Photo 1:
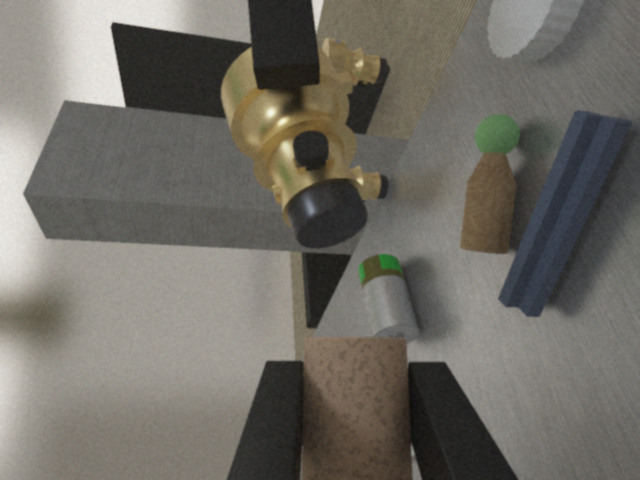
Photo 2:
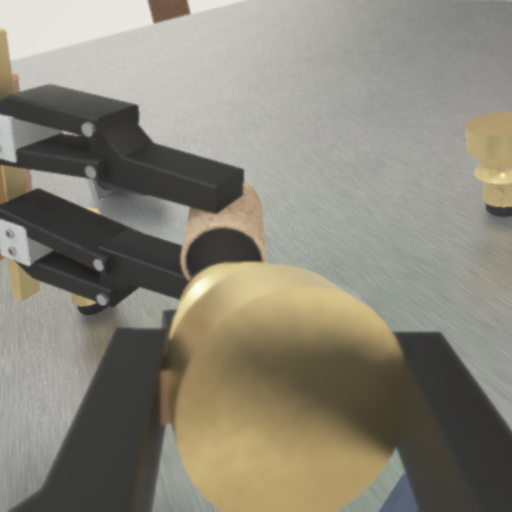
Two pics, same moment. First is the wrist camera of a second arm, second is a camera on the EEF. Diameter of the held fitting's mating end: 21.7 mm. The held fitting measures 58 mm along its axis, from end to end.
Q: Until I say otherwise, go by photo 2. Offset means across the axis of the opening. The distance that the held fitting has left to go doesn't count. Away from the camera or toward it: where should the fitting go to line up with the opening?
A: Away from it
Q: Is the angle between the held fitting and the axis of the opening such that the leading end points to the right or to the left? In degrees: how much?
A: left, 13°
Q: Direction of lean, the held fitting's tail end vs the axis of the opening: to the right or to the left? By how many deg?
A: right, 13°
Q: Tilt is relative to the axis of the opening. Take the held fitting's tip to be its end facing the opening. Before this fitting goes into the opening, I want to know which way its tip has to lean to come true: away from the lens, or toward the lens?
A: Toward the lens
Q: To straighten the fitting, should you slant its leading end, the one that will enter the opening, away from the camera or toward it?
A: toward
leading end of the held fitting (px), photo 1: [332, 228]
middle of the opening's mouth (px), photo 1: [354, 338]
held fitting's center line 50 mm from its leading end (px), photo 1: [285, 106]
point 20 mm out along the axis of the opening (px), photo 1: [353, 263]
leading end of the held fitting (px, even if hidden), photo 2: [221, 303]
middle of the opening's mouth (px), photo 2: [223, 261]
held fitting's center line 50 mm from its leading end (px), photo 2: [282, 386]
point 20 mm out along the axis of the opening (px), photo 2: [222, 299]
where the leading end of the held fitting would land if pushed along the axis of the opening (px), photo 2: [223, 245]
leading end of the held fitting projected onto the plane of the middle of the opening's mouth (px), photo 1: [332, 338]
